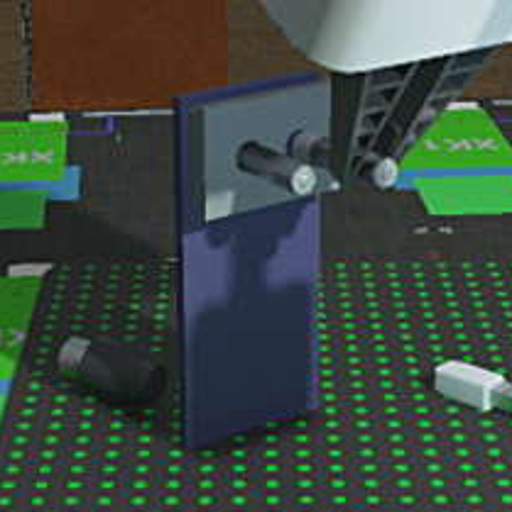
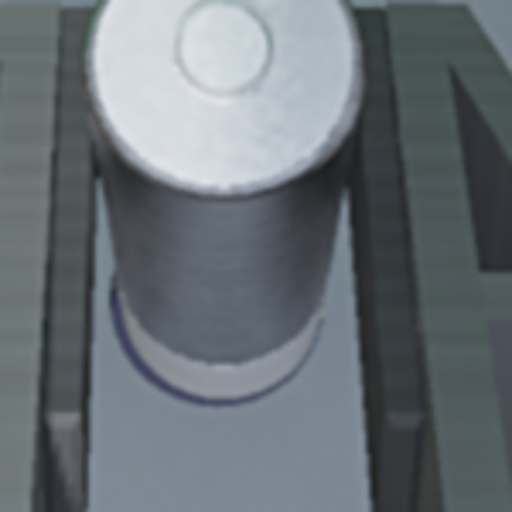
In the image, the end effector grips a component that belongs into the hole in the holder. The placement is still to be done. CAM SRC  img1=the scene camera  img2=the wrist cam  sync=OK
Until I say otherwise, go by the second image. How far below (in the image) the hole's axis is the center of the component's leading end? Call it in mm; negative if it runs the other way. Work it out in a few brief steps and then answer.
Tip at [222, 296], hole at [216, 298]
Gap along the axis ≈ 3.1 mm
Pushed straight in, it lands at [221, 310]
Its miss has a component of 12.7 px toward the bottom of the picture
Scale that way ≈ 18.74 px/mm
Offset = 12.7 / 18.74 = 0.7 mm
Final answer: 0.7
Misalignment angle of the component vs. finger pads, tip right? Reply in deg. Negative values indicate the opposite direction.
1
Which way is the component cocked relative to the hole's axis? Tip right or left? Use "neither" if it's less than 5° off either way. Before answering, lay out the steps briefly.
Tip at [222, 296]
30 mm back along its center line: [223, 152]
If it were straight, that would be at [235, 124]
The difference has a component of 12.3 px left
At about 23.97 px/mm, that's 12.3 / 23.97 = 0.5 mm
Its rear end leans asin(0.5 / 30) = 1° that way, so its tip points right
Final answer: neither
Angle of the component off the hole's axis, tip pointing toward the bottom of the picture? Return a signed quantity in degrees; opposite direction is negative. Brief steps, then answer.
Tip at [222, 296]
30 mm back along its center line: [223, 152]
If it were straight, that would be at [235, 124]
The difference has a component of 28.3 px toward the bottom of the picture
At about 23.21 px/mm, that's 28.3 / 23.21 = 1.2 mm
Its rear end leans asin(1.2 / 30) = 2° that way, so its tip points toward the top of the picture
Final answer: -2
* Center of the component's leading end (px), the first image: [303, 146]
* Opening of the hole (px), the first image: [298, 145]
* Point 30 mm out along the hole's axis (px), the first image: [352, 167]
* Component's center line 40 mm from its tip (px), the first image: [378, 170]
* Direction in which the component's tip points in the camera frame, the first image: [-0.58, -0.19, 0.79]
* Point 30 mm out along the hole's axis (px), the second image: [227, 130]
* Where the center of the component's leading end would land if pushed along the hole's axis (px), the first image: [297, 143]
